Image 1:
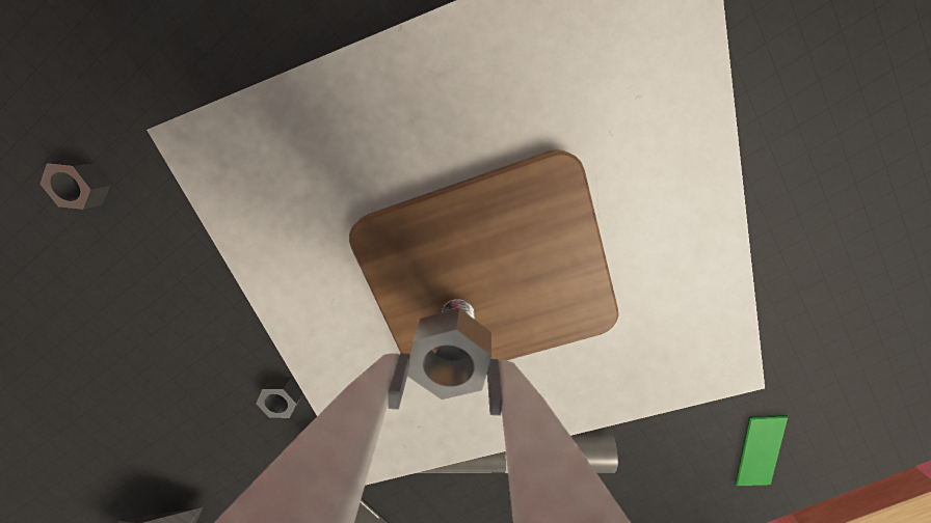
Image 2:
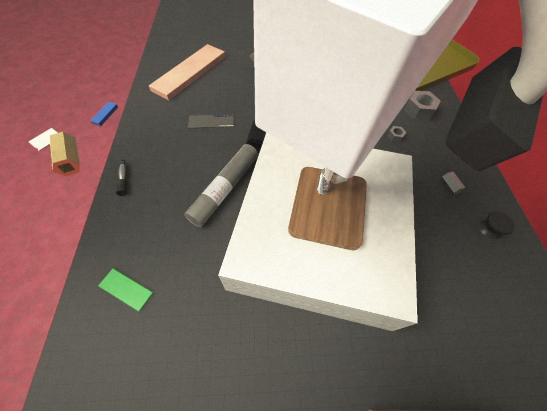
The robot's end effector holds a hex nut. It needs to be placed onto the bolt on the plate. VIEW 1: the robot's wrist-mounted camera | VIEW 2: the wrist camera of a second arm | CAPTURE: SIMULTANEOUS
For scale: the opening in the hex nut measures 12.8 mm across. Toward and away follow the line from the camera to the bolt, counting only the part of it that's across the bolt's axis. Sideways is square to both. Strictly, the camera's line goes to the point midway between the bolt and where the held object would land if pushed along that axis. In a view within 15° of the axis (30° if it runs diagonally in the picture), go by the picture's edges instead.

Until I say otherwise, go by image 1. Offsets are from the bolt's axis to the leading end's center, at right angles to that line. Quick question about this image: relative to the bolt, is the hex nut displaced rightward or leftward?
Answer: It's displaced leftward.
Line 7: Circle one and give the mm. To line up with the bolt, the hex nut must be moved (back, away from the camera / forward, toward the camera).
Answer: Back, away from the camera, 7 mm
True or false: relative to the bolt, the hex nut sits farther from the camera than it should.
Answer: False
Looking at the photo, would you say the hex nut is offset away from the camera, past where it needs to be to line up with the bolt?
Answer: No
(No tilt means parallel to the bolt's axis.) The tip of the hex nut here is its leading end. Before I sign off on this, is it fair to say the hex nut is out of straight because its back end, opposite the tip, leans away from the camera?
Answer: Yes
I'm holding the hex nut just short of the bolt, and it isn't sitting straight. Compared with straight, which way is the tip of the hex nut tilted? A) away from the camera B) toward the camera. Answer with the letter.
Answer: B
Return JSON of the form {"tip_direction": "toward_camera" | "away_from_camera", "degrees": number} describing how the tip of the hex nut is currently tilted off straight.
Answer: {"tip_direction": "toward_camera", "degrees": 4}
